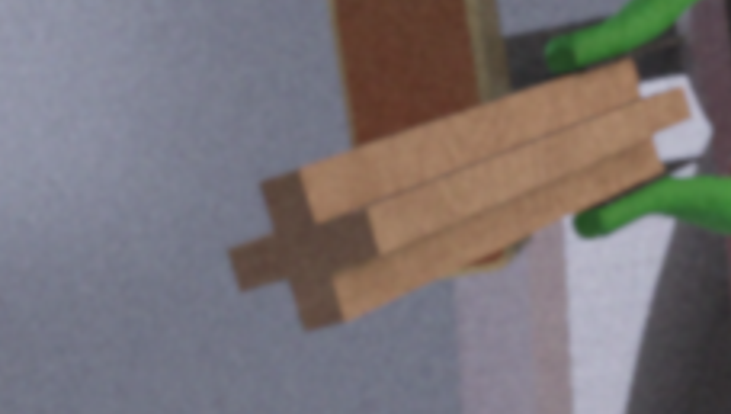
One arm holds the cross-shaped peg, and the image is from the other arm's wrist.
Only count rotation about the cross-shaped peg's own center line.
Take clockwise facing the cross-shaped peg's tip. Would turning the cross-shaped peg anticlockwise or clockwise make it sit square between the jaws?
Clockwise

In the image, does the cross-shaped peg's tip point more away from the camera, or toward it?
Toward

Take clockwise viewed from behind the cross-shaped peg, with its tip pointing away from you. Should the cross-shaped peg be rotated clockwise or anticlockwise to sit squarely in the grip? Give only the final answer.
Anticlockwise

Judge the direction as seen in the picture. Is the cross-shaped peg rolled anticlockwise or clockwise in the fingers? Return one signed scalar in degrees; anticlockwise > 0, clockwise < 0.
8

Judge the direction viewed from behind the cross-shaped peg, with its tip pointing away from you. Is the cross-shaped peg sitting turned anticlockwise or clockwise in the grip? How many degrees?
8 degrees clockwise
